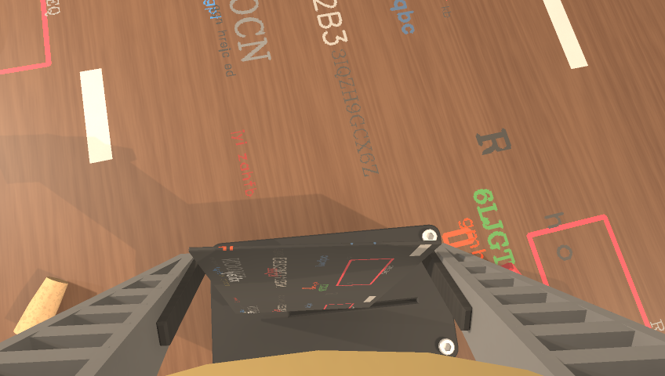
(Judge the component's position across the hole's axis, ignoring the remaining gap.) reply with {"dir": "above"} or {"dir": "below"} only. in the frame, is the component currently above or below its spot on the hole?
{"dir": "below"}

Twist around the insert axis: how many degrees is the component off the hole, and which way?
3°, clockwise

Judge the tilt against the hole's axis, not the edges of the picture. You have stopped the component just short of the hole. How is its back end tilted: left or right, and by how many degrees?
Right, 2°

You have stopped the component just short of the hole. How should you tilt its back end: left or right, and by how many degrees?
Left, 2°

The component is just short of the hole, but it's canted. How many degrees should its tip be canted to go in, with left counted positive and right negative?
-2°

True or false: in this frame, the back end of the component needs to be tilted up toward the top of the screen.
False

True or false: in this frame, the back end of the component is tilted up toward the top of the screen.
True

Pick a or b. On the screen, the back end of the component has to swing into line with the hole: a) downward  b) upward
a

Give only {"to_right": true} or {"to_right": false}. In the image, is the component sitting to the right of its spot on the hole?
{"to_right": false}

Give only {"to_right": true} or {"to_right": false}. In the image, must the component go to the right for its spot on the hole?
{"to_right": true}

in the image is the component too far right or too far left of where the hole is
too far left
